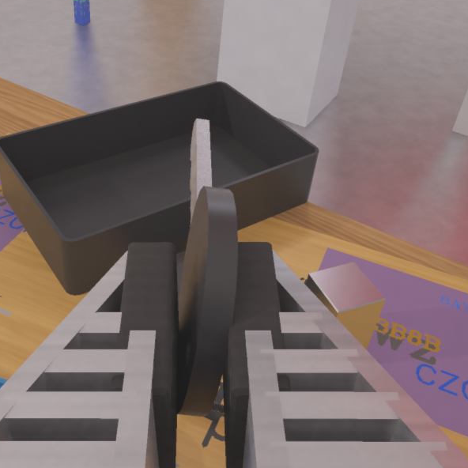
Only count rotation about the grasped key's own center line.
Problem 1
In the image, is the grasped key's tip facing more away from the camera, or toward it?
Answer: away
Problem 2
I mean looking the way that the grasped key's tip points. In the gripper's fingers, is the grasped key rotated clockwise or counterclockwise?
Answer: clockwise
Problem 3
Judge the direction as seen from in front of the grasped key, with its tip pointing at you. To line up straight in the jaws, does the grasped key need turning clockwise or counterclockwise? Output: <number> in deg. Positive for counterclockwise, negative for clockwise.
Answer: -10
